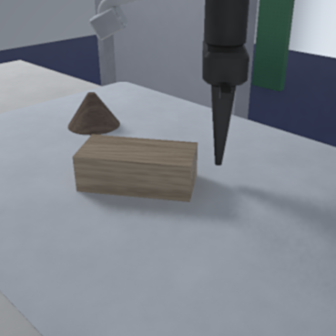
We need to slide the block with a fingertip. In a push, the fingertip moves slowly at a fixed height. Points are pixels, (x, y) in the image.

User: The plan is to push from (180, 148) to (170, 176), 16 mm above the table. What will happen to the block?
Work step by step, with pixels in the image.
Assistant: In the image, it goes mostly down.
The center of mass is at (138, 166). Projected to the push's height, it's at (138, 171).
The push's line passes right of the center of mass.
Pushing down, right of the center of mass, turns it clockwise.
Answer: It slides, and turns clockwise by about 35° (seen from above).
